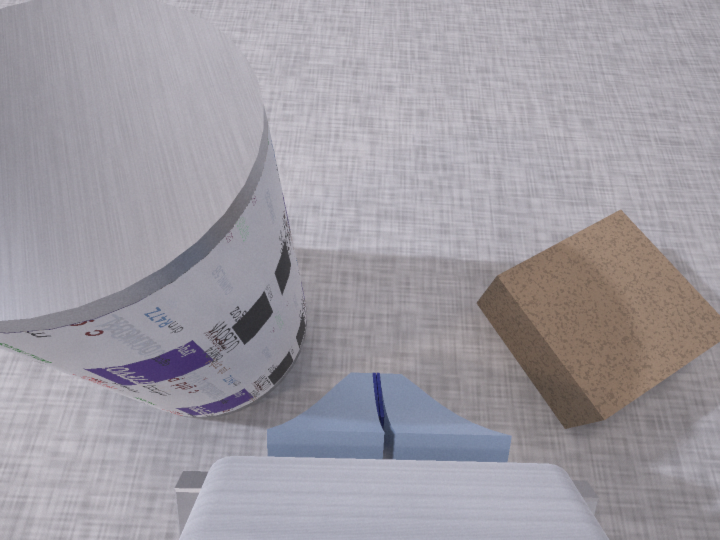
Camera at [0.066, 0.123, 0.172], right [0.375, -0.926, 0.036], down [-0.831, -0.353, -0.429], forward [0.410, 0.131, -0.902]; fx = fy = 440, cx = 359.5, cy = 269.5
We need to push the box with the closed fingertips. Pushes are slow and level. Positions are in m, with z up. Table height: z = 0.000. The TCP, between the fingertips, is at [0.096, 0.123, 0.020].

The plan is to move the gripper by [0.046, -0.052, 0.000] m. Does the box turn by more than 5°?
No.
